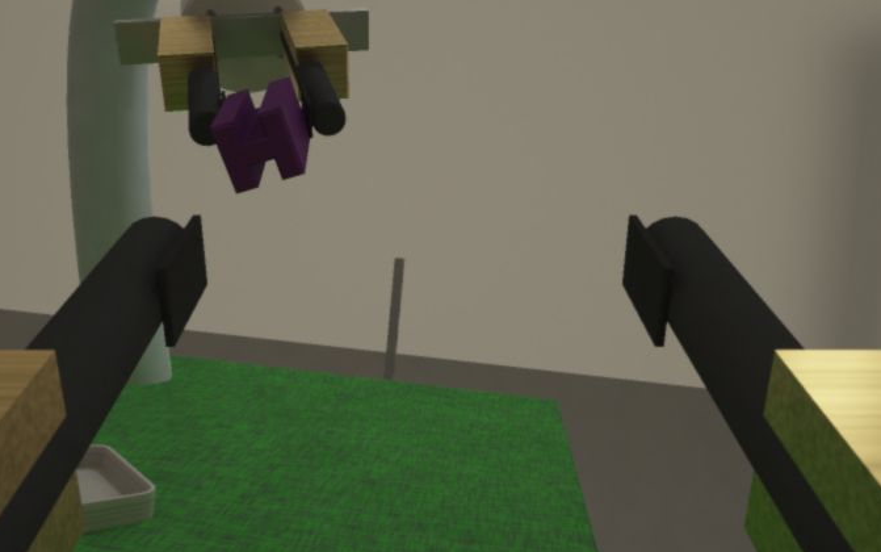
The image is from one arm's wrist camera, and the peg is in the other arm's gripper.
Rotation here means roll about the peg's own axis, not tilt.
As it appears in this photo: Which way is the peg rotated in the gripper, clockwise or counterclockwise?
Counterclockwise
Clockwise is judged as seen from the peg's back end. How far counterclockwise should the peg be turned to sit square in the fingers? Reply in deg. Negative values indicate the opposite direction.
+15
